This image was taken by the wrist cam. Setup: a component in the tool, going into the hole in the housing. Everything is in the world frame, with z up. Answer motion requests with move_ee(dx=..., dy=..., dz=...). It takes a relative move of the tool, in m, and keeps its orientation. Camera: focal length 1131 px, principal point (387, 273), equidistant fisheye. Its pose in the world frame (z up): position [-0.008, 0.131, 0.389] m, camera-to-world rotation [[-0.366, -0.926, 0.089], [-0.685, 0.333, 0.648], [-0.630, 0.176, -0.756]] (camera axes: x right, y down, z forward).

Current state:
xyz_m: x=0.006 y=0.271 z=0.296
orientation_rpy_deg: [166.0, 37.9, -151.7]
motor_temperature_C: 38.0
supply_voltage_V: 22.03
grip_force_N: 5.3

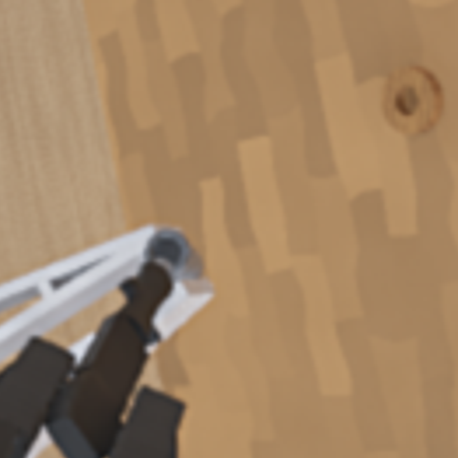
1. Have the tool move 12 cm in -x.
move_ee(dx=-0.120, dy=0.000, dz=0.000)
